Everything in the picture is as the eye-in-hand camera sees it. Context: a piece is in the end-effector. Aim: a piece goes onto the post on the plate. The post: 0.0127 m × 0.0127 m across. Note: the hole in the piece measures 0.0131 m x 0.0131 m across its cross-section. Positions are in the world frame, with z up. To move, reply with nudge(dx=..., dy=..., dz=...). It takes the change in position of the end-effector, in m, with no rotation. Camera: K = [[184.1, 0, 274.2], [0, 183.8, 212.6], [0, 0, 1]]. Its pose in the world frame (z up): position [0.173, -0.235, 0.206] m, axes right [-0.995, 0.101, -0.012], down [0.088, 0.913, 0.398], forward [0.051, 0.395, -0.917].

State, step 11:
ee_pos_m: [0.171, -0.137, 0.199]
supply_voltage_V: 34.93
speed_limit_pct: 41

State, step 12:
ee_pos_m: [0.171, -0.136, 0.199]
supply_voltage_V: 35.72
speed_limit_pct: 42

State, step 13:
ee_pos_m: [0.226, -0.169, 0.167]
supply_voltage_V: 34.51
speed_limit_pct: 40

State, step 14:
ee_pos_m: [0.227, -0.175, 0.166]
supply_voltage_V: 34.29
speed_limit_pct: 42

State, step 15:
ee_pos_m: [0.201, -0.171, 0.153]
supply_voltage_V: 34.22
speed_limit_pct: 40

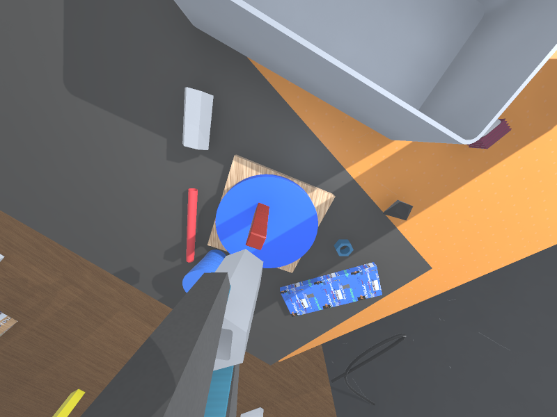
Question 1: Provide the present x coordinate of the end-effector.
0.201 m
